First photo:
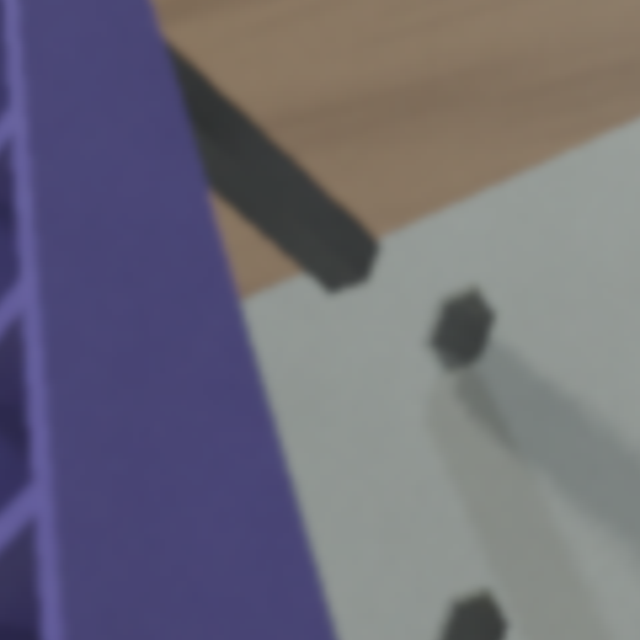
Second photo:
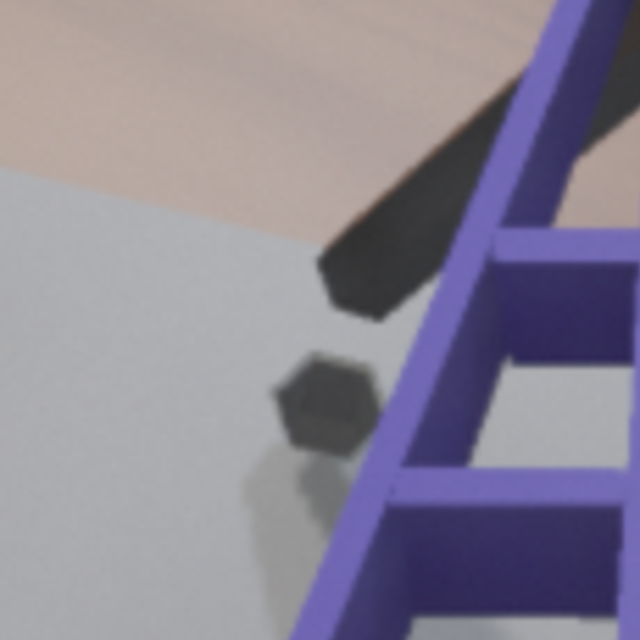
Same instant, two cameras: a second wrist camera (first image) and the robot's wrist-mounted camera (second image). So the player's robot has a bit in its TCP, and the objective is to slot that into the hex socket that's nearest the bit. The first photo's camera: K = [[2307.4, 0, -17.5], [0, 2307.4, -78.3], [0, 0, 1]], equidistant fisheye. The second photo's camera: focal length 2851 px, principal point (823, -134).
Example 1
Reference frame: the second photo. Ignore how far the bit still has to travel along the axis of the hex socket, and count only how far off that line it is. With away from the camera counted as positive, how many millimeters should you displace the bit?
-2.7 mm
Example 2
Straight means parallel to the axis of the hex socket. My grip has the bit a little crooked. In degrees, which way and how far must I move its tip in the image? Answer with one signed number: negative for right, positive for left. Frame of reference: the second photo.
-19°
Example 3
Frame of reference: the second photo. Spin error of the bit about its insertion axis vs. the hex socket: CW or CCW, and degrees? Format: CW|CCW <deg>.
CCW 6
